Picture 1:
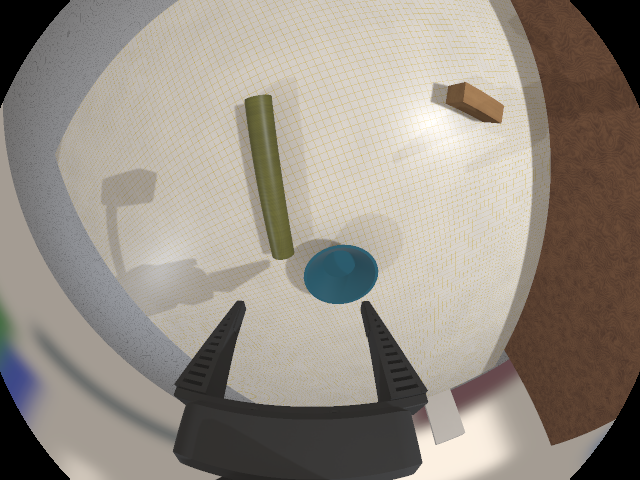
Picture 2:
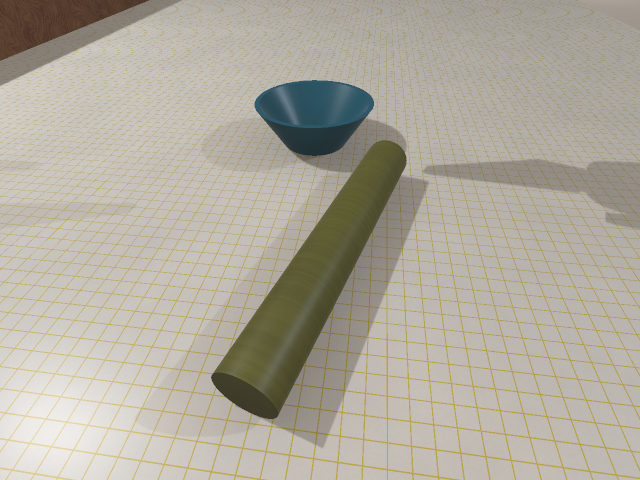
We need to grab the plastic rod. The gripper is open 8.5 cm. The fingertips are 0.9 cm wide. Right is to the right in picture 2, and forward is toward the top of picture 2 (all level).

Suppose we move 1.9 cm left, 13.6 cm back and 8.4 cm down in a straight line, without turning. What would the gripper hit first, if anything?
Nothing
